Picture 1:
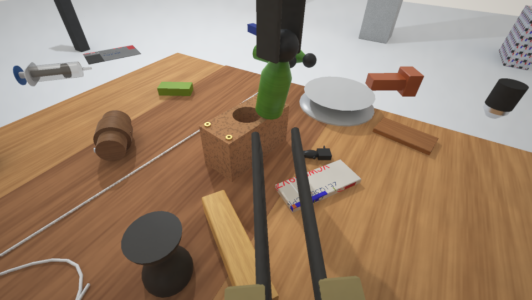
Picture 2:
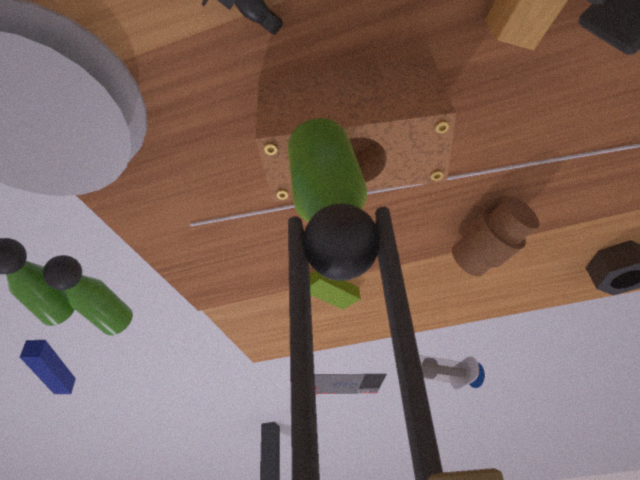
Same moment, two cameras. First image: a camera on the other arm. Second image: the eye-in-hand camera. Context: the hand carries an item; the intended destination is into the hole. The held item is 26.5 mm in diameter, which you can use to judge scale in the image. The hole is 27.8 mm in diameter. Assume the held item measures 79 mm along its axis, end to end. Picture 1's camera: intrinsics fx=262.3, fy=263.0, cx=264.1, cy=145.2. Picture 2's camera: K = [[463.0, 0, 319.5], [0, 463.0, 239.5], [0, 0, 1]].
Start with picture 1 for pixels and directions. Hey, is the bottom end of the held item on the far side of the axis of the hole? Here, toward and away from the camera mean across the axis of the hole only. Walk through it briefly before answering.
Picture 1: leading end at (268, 109), hole at (246, 114)
Picture 2: leading end at (318, 147), hole at (356, 162)
Let g be the gap along the axis, d the offset away from picture 1's camera, and s the offset to the right in picture 1
s ≈ 21.1 mm
In picture 1 it looks 4.2 mm out along the axis: 0.84 g + 0.55 d - 0.03 s = 4.2
In picture 2 it looks -14.7 mm across the axis (right is positive): -0.79 d - 0.61 s = -14.7
Solving: g = 4.2 mm, d = 2.3 mm
Answer: Yes
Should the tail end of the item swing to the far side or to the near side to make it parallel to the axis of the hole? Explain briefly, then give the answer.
Leading end at (268, 109)
50 mm back along its center line: (278, 65)
If it were straight, that would be at (271, 58)
The difference has a component of 5.2 px to the near side
At about 0.49 px/mm, that's 5.2 / 0.49 = 10.6 mm
Its tail end leans asin(10.6 / 50) = 12° that way, so its leading end points to the far side
Answer: Far side
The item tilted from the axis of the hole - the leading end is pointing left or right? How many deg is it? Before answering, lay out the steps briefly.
Leading end at (268, 109)
50 mm back along its center line: (278, 65)
If it were straight, that would be at (271, 58)
The difference has a component of 7.4 px right
At about 1.21 px/mm, that's 7.4 / 1.21 = 6.1 mm
Its tail end leans asin(6.1 / 50) = 7° that way, so its leading end points left
Answer: 7 deg left
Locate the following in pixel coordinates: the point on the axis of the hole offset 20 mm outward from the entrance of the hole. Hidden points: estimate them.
(246, 95)
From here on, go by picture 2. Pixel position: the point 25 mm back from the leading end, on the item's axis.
(325, 175)
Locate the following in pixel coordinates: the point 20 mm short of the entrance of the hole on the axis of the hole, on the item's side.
(361, 193)
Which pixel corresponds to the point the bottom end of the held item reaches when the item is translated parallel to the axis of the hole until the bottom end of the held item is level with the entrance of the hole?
(318, 141)
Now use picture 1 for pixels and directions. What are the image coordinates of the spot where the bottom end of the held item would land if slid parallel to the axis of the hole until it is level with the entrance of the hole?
(268, 113)
